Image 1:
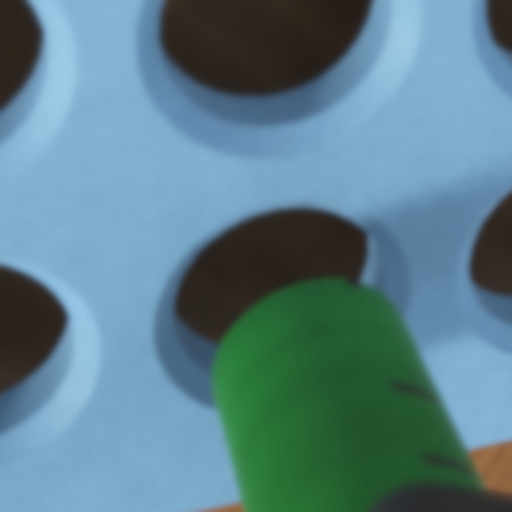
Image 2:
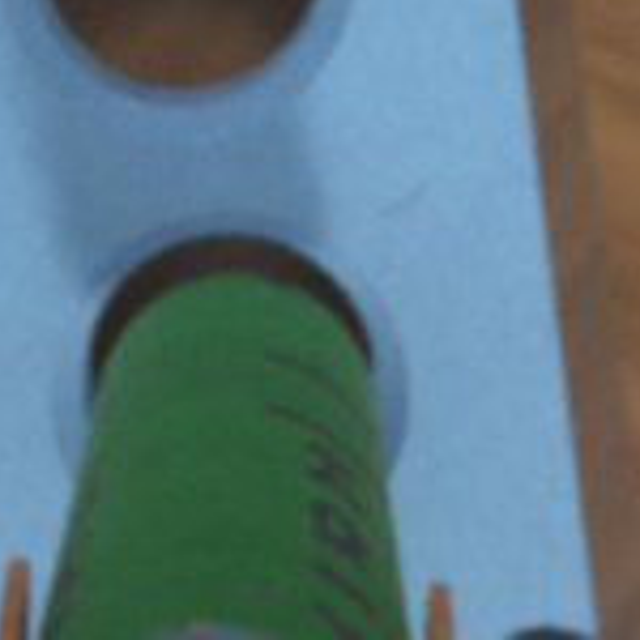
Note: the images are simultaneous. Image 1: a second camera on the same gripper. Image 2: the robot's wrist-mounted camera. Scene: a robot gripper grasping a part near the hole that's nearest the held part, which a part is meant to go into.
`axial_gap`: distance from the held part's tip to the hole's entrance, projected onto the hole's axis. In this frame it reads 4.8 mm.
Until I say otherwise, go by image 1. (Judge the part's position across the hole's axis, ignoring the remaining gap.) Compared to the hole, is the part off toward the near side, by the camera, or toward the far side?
Toward the far side, 0.7 mm.
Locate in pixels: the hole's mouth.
(286, 311)
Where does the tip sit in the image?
(310, 358)
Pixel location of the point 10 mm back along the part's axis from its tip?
(348, 459)
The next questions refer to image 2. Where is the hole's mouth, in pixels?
(229, 393)
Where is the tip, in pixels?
(236, 413)
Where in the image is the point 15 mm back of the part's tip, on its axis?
(230, 547)
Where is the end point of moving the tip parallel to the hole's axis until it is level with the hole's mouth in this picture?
(238, 378)
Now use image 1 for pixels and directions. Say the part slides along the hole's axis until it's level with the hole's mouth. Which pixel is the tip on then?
(295, 316)
